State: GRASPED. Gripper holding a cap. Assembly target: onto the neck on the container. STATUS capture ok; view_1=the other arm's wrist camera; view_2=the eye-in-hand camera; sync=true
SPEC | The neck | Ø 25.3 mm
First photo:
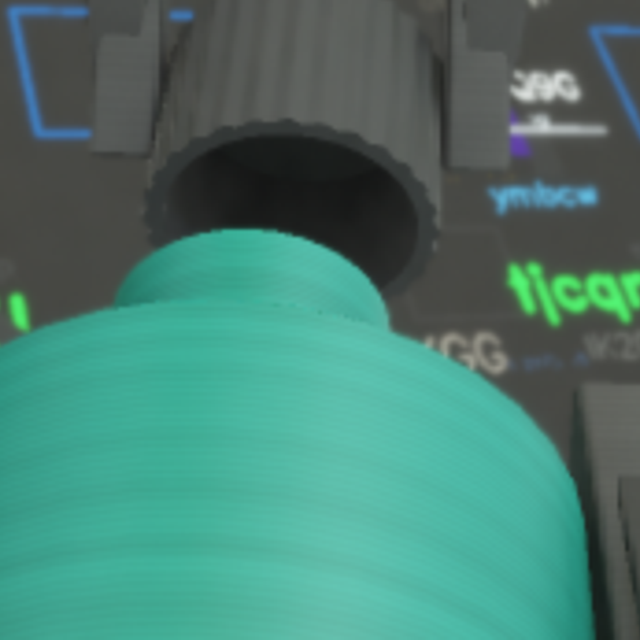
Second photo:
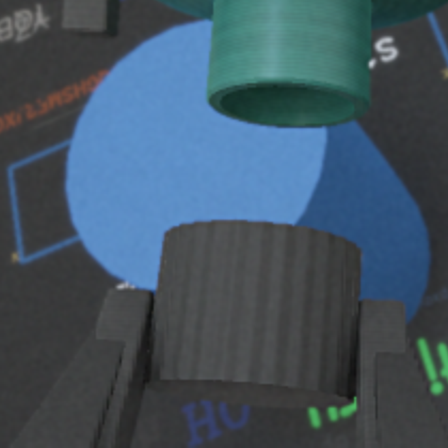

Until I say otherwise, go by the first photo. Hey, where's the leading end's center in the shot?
(290, 225)

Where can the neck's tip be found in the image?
(250, 324)

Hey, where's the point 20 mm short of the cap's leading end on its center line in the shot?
(305, 85)

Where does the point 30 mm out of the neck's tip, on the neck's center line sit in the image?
(270, 100)

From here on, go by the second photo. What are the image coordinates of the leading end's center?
(262, 245)

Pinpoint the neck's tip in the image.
(287, 106)

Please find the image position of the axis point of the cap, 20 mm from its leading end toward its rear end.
(249, 385)

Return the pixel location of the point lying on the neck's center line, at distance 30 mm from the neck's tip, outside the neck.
(276, 310)

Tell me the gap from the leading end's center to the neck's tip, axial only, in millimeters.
19.7 mm

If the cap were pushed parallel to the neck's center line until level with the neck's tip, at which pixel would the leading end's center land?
(270, 119)

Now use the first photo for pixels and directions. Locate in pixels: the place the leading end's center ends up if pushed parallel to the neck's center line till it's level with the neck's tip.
(280, 381)

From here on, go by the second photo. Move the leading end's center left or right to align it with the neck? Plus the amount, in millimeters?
right, 2.5 mm

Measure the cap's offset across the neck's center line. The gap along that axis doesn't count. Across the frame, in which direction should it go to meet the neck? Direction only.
right

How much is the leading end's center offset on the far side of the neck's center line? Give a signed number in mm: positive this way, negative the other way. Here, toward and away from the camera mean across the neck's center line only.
7.5

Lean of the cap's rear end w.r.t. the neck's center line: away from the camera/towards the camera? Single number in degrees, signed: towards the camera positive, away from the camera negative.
3

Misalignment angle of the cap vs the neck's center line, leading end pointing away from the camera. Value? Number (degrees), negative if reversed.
3

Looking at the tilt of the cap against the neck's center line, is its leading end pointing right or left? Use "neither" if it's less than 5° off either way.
neither
